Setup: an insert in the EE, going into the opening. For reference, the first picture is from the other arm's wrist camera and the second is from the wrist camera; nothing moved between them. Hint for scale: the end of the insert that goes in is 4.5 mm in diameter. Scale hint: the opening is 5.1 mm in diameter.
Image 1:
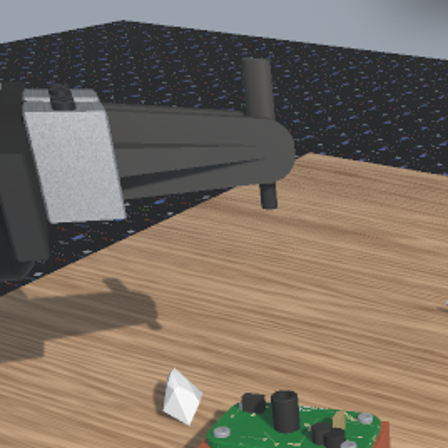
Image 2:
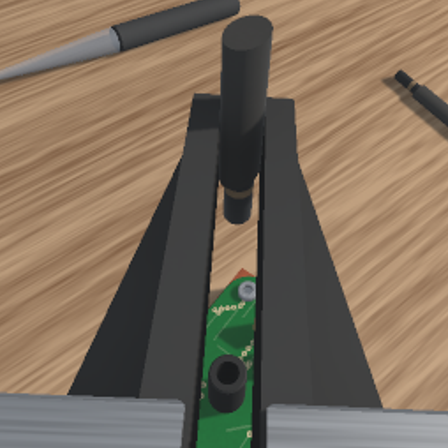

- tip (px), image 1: (269, 207)
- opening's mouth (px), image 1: (284, 395)
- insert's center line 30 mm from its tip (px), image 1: (258, 88)
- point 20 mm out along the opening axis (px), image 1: (278, 335)
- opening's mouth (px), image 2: (227, 372)
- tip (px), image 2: (237, 213)
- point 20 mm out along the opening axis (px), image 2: (230, 330)
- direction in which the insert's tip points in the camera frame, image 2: [-0.06, 0.73, 0.68]
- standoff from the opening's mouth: 57.8 mm
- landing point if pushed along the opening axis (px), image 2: (228, 367)
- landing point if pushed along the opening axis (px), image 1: (287, 394)

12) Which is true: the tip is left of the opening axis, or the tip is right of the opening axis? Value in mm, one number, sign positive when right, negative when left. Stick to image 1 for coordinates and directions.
+1.1

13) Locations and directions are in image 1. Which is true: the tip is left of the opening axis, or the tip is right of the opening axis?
right

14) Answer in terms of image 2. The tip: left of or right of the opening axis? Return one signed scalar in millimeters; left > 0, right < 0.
0.0
